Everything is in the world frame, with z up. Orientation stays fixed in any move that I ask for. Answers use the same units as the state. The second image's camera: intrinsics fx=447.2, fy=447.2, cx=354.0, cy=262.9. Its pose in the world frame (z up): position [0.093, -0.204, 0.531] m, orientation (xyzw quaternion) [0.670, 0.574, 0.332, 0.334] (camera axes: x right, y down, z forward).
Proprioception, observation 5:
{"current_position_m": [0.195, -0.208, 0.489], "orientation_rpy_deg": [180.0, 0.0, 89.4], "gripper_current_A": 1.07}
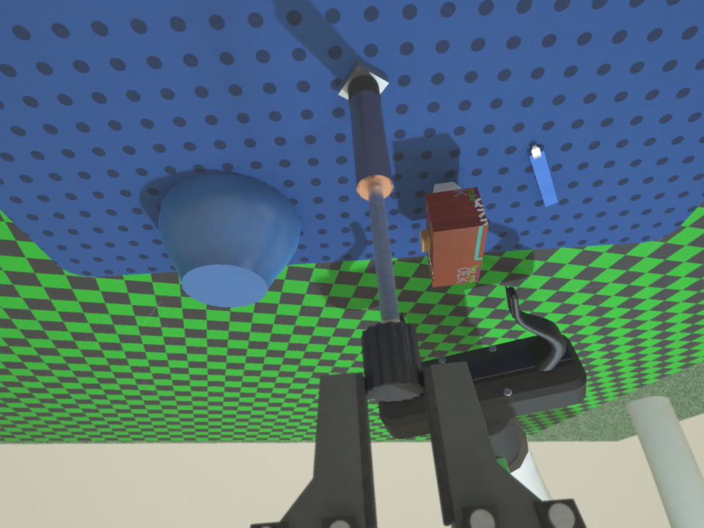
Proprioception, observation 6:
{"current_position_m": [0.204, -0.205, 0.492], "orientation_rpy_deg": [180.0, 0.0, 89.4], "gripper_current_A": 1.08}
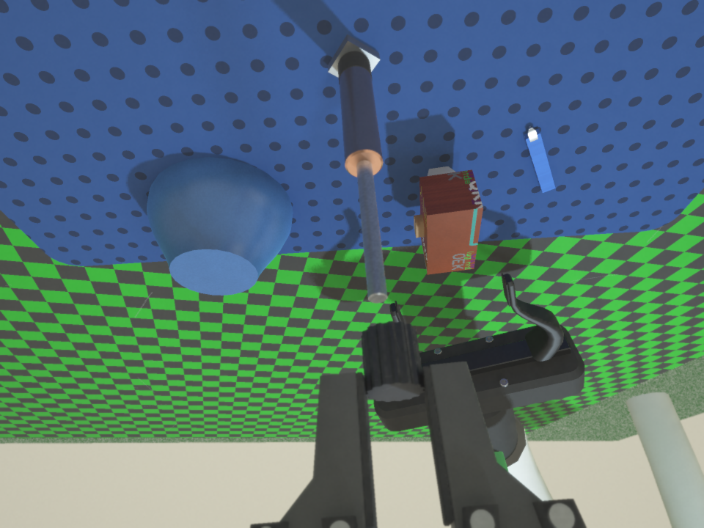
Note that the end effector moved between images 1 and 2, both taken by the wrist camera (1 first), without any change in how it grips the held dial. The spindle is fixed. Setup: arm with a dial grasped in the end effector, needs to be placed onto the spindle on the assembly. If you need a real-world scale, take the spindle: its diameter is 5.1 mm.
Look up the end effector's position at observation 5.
[0.195, -0.208, 0.489]
